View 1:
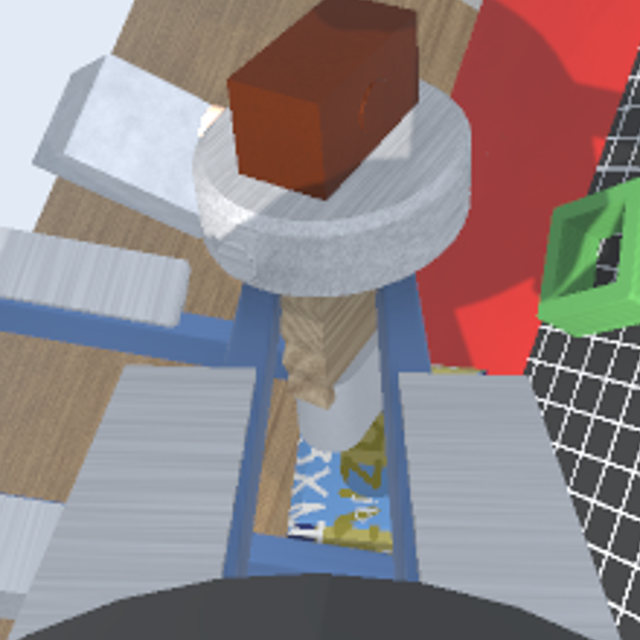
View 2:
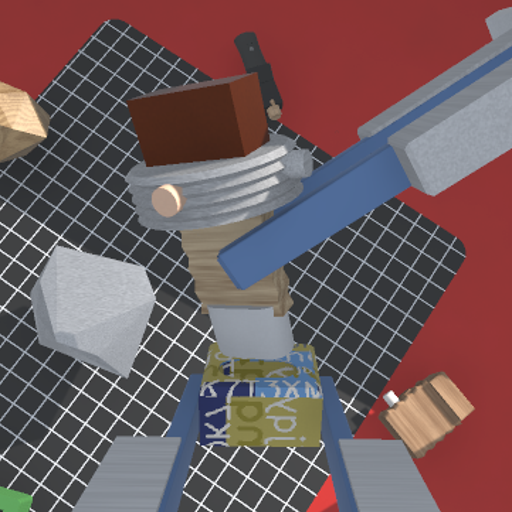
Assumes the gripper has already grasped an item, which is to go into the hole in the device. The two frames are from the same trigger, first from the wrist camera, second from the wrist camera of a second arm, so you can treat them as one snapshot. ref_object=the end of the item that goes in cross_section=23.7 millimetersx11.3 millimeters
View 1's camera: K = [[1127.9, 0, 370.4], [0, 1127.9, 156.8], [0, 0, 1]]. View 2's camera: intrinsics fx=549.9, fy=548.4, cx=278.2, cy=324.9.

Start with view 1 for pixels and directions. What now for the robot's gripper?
Tilt the item's back end 5.6 deg right and 12.8 deg towards the camera, pivoting on its tip. Twist it 24.8 deg counterclockwise, as seen from its back end. Move the item 5 mm right. Then guide it straight in.

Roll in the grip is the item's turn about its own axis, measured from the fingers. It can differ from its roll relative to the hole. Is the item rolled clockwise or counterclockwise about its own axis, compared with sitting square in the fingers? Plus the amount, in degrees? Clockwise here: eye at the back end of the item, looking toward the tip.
Clockwise, 29.4 deg
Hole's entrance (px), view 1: [375, 434]
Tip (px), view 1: [350, 405]
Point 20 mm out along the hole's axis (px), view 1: [381, 377]
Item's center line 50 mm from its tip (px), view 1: [335, 175]
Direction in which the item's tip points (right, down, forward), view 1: [0.04, 0.81, 0.58]
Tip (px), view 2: [256, 348]
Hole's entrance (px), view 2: [257, 368]
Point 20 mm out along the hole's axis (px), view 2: [258, 308]
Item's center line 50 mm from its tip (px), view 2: [215, 182]
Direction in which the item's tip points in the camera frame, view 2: [0.19, 0.86, 0.48]
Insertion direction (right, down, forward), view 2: [-0.03, 0.92, 0.39]
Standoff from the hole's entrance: 9 mm
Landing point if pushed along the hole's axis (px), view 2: [256, 375]
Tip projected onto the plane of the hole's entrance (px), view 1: [349, 430]
